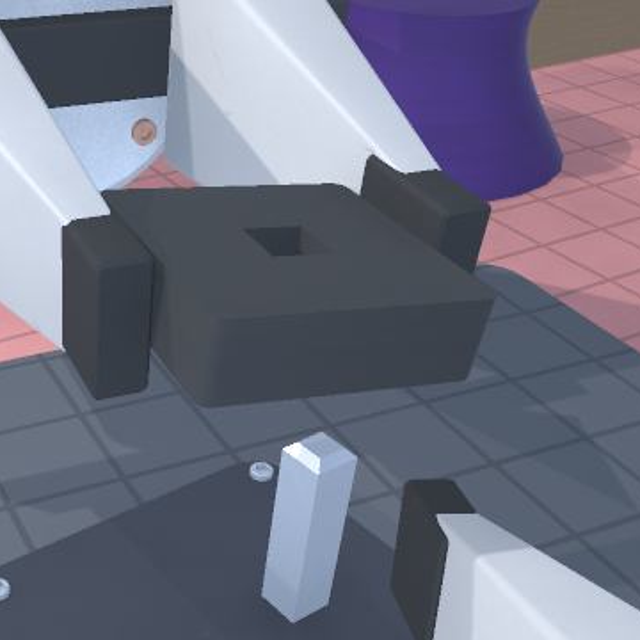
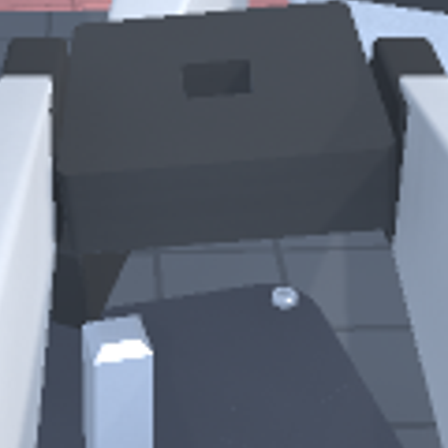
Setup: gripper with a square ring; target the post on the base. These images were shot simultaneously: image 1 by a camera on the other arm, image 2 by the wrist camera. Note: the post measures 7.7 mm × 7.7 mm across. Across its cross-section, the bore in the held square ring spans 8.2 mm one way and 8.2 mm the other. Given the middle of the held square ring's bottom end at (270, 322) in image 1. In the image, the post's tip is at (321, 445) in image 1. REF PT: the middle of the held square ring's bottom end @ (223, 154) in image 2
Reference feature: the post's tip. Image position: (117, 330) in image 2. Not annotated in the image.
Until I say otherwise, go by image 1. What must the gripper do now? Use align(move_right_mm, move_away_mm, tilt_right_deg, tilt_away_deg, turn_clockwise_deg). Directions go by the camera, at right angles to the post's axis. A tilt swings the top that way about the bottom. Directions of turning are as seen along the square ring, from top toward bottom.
align(9.1, 9.9, -5, -4, -14)
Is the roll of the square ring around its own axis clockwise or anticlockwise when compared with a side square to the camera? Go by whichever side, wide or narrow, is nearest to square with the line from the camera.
Anticlockwise
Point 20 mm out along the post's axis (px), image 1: (342, 324)
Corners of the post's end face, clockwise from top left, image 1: (297, 442), (322, 431), (344, 447), (320, 458)
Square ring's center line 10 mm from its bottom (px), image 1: (286, 246)
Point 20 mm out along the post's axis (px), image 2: (116, 201)
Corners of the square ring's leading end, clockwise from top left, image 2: (84, 93), (348, 70), (398, 230), (68, 257)
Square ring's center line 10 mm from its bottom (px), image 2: (217, 83)
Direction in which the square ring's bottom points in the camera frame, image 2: [0.10, 0.87, 0.48]
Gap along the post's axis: 25 mm
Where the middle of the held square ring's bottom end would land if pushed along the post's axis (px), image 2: (216, 313)
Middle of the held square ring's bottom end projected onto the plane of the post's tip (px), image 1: (251, 477)
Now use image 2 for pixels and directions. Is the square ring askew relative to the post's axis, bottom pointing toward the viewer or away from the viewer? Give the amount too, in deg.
1 degree away
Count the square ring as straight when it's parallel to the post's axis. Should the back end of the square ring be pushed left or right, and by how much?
Right, 6°
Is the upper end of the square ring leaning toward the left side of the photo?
Yes
